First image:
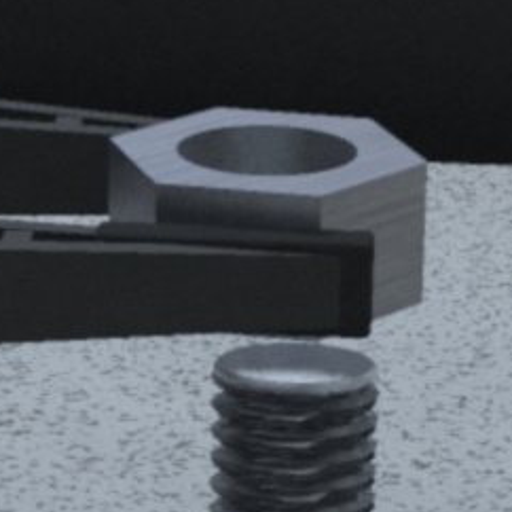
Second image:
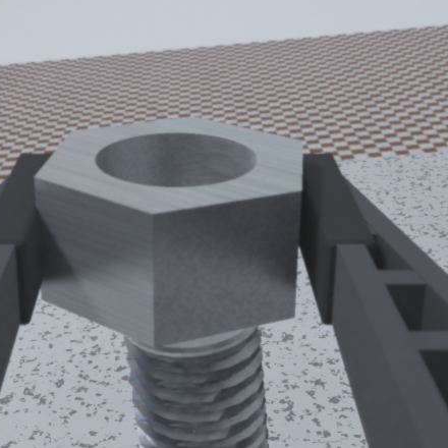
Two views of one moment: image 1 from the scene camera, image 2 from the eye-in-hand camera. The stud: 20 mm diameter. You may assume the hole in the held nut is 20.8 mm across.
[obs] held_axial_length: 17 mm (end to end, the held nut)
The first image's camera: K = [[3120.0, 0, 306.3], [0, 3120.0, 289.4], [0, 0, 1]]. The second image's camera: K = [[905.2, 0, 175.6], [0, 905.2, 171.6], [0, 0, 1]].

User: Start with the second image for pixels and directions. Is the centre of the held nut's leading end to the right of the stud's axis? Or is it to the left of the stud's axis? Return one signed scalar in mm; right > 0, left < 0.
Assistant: -1.5
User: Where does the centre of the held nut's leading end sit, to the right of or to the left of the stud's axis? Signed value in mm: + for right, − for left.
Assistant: -1.5
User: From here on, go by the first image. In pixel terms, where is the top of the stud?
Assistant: (296, 362)
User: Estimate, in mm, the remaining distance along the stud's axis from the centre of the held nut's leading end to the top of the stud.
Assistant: 8.0 mm
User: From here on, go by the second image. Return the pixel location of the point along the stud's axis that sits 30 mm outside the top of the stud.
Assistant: (170, 111)
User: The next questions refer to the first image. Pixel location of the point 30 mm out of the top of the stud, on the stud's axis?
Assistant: (303, 106)
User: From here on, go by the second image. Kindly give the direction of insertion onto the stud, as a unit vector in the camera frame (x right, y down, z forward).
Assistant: [0.09, 0.93, 0.35]
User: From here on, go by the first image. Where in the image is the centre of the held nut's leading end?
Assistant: (264, 291)
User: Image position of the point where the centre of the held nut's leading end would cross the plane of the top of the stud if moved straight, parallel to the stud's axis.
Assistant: (262, 357)
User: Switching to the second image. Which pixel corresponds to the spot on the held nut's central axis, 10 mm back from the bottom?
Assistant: (176, 208)
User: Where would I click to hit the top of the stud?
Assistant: (190, 313)
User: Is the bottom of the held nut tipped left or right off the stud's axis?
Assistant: Left
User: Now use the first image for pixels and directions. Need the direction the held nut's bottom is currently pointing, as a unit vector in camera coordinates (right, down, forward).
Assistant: [-0.02, 0.95, 0.32]
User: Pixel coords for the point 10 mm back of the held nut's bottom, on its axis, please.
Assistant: (265, 208)
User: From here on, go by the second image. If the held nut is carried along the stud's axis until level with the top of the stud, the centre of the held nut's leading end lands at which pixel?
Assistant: (181, 328)
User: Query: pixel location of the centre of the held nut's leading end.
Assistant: (176, 276)
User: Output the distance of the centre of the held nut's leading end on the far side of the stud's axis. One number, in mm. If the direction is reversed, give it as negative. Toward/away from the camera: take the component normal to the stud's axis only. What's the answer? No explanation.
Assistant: -3.9
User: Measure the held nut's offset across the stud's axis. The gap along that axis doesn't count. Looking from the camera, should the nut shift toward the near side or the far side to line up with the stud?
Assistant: Far side
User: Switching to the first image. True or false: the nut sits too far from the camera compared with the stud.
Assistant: True
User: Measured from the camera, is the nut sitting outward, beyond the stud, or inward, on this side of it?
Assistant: Outward
